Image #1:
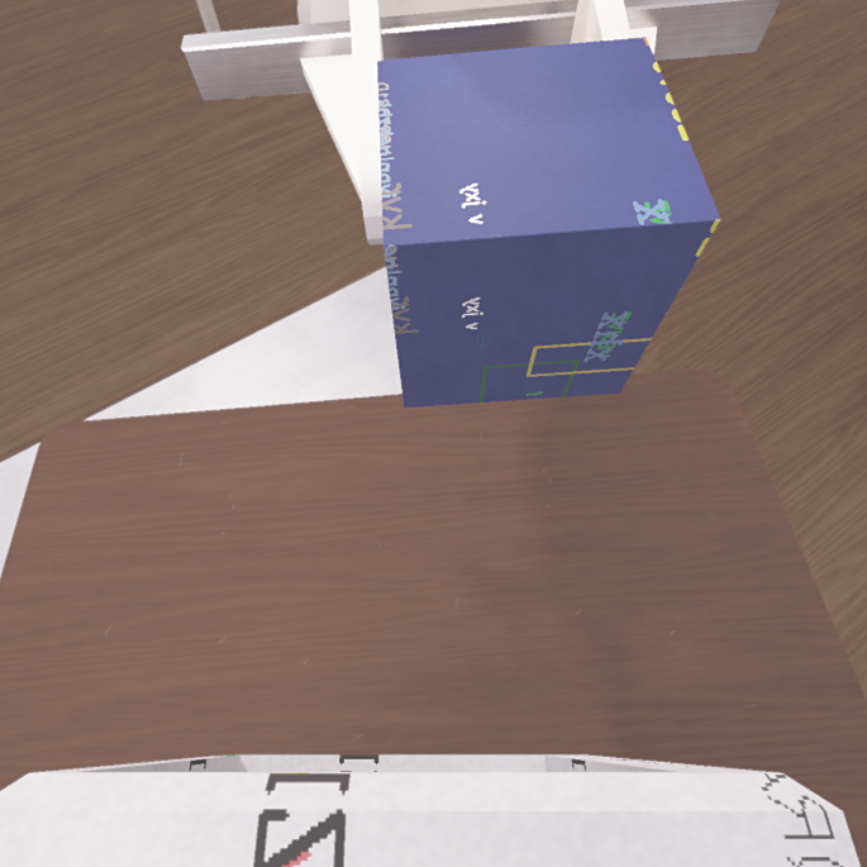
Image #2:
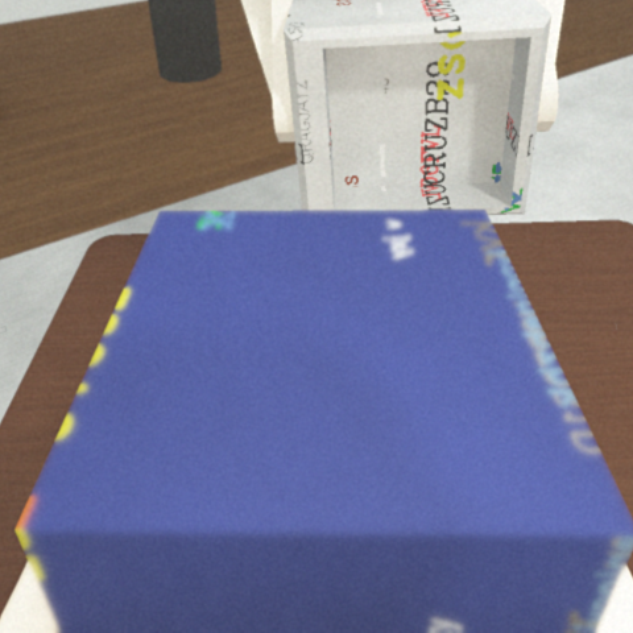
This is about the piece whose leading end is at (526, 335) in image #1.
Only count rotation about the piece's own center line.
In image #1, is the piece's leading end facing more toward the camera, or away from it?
toward
